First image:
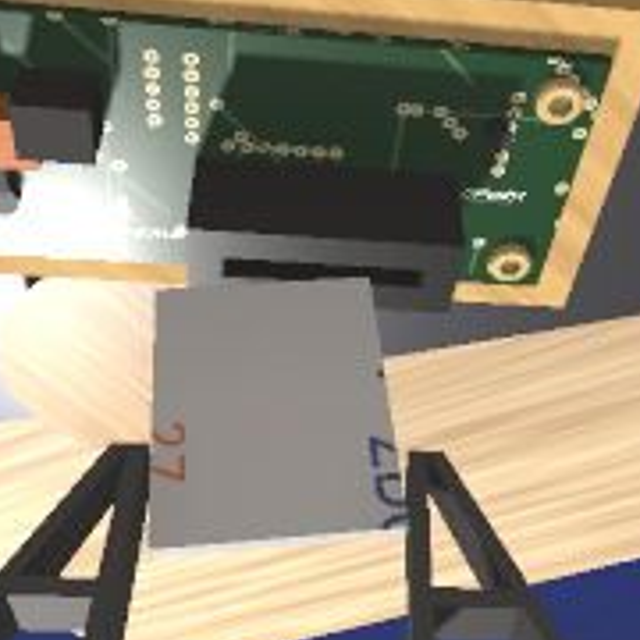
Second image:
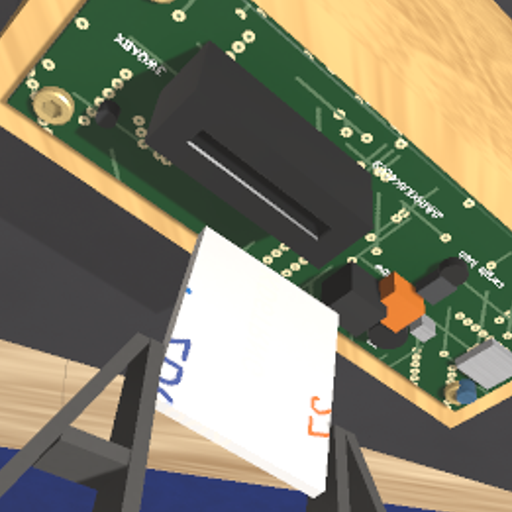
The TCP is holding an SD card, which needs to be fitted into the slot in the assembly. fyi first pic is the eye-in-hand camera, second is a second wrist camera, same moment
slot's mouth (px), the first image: (323, 273)
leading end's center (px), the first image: (263, 288)
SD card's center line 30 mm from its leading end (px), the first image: (279, 523)
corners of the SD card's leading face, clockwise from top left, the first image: (155, 288), (369, 275), (368, 287), (157, 300)
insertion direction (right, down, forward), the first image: [-0.04, -0.72, 0.69]
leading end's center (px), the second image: (270, 275)
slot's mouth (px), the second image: (263, 187)
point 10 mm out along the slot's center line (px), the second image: (257, 231)
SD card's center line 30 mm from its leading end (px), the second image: (240, 435)
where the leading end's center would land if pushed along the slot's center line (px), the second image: (274, 236)
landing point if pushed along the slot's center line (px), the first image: (266, 236)

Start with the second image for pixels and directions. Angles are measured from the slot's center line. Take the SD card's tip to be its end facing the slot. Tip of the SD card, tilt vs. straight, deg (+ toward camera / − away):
-4°

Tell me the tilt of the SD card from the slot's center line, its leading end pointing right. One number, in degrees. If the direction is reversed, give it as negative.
3

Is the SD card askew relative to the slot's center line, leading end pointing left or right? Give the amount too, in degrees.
right, 3 degrees

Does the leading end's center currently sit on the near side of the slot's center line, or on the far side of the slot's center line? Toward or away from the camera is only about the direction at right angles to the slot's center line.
far side

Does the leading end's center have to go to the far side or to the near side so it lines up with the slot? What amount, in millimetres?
near side, 8.9 mm

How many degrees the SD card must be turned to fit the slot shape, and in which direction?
5° clockwise

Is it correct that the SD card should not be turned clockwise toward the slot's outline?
No

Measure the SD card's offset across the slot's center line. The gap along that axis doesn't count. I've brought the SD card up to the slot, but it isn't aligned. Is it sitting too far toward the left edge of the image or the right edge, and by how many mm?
The right edge, 2.6 mm

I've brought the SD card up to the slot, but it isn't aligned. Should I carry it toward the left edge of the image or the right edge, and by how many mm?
The left edge, 2.6 mm

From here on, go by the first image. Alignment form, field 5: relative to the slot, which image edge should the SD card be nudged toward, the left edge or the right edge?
Right edge

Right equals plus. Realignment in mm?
7.1 mm

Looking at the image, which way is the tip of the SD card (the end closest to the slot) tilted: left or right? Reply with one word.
left

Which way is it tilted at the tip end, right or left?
left
